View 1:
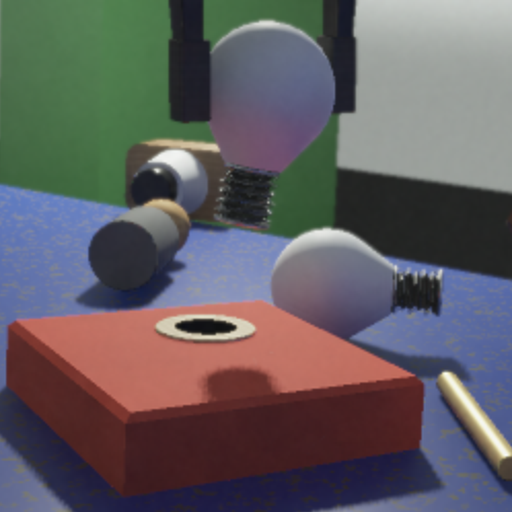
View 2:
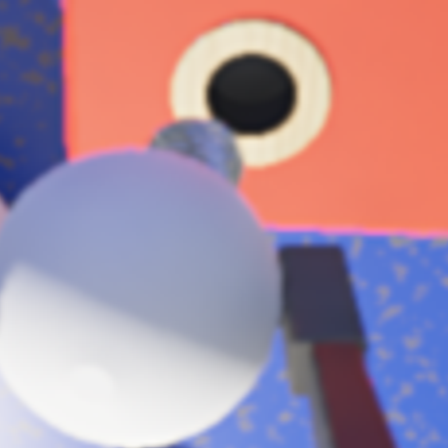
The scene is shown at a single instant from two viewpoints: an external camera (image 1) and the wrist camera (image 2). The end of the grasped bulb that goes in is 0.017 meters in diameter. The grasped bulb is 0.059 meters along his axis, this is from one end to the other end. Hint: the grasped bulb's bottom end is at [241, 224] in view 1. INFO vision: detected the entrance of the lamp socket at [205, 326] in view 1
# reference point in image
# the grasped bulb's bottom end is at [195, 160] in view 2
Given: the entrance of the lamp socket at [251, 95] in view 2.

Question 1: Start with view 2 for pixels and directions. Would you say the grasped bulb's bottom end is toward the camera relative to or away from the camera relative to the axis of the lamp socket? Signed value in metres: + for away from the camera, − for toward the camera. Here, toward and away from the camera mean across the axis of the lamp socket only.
-0.0016
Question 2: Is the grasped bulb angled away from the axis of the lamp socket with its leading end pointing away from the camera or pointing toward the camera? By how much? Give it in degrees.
0°
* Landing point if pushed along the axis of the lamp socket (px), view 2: [201, 86]
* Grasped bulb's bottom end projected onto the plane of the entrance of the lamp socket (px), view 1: [236, 325]
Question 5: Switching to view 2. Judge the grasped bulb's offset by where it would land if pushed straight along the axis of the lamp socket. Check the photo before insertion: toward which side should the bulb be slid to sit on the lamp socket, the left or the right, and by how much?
The right, 9.2 mm
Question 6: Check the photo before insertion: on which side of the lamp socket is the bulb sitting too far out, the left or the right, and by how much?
The left, 9.2 mm
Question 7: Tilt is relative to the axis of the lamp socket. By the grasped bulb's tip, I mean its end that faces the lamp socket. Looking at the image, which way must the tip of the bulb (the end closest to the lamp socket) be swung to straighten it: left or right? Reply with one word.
left
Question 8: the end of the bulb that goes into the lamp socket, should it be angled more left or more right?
left
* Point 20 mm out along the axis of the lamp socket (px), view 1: [208, 259]
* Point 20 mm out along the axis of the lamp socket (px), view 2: [251, 143]
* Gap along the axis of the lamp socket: 0.0301 m
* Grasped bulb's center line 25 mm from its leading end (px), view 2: [158, 239]
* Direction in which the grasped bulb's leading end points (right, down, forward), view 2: [0.22, -0.48, 0.85]
